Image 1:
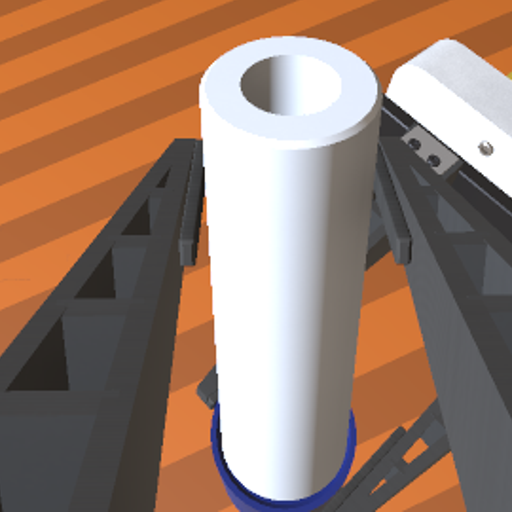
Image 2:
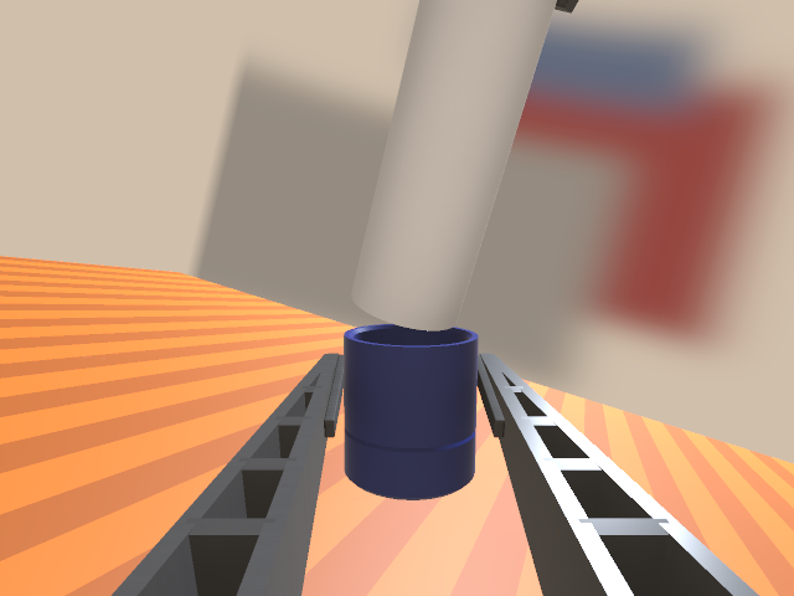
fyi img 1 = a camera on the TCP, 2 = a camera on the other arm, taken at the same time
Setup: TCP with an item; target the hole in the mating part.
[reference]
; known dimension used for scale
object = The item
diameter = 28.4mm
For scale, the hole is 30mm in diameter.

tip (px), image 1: (284, 435)
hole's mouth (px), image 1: (283, 431)
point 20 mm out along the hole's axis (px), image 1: (283, 412)
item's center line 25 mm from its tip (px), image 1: (285, 371)
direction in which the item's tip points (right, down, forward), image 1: [0.01, 0.82, 0.57]
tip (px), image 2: (404, 306)
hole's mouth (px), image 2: (410, 333)
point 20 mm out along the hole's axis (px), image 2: (411, 256)
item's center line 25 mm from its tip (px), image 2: (429, 213)
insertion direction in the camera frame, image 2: [-0.01, 1.00, 0.09]
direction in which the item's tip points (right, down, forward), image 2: [-0.24, 0.92, 0.32]
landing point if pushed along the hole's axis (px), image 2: (404, 332)
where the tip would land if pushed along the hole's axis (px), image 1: (283, 441)
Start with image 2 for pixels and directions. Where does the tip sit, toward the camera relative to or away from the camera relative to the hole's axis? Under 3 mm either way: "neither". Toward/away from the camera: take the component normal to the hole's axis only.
neither
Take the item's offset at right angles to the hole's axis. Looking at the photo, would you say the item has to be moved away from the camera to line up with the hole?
No
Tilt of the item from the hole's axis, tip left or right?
left
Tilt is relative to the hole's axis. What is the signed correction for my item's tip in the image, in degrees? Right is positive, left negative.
13.8°
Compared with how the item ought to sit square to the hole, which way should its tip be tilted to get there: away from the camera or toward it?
Toward it
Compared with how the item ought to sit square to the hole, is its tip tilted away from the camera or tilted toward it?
Away from the camera
